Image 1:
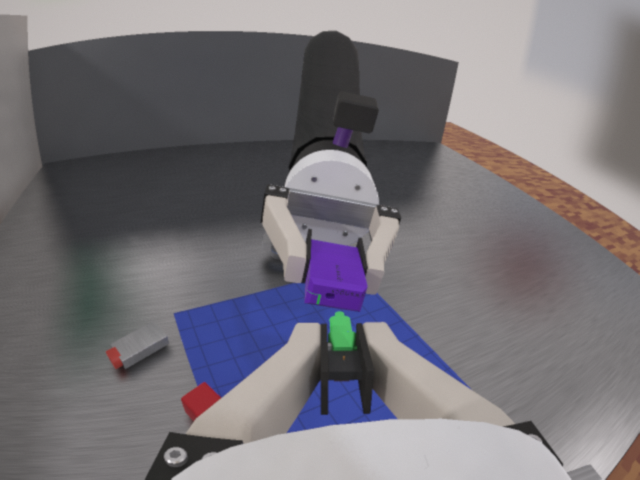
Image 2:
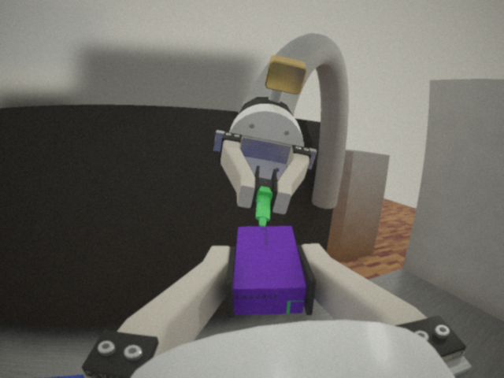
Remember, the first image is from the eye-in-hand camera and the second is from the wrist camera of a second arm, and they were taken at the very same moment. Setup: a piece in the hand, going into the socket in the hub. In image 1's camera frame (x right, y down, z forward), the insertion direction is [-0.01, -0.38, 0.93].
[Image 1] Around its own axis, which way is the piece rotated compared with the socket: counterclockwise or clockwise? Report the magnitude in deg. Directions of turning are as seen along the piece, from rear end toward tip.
Can't tell exactly from this view: probably between 3 degrees clockwise and 28 degrees counterclockwise. I'd look again from closer, or from another side.
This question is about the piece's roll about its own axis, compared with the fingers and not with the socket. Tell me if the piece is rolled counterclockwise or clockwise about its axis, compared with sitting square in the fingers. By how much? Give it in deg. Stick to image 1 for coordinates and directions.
Hard to tell from this view: somewhere between 4 degrees clockwise and 27 degrees counterclockwise. A closer look or another angle would help.
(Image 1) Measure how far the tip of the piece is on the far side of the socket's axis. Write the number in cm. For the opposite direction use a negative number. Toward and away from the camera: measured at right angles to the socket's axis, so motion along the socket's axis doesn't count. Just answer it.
0.20
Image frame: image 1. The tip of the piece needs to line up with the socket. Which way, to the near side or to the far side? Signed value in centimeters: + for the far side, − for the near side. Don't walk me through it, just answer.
-0.20
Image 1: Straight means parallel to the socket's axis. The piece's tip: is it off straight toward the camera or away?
Away, by 11°.
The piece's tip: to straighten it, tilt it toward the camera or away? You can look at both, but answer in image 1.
Toward, by 11°.
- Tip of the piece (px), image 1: (339, 312)
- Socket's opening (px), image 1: (330, 296)
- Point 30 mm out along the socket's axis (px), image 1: (332, 332)
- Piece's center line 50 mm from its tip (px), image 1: (344, 367)
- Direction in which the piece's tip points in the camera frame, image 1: [0.01, -0.19, 0.98]
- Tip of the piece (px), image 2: (262, 226)
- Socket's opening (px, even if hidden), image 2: (270, 235)
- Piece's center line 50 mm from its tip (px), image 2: (264, 184)
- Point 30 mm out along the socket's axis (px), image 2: (267, 212)
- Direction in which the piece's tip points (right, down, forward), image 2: [-0.06, 0.54, -0.84]
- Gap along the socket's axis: 1.26 cm
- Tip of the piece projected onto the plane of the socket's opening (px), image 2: (262, 237)
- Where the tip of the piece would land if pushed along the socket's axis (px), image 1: (337, 299)
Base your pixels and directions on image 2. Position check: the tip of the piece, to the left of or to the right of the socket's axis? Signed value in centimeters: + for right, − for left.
-0.42
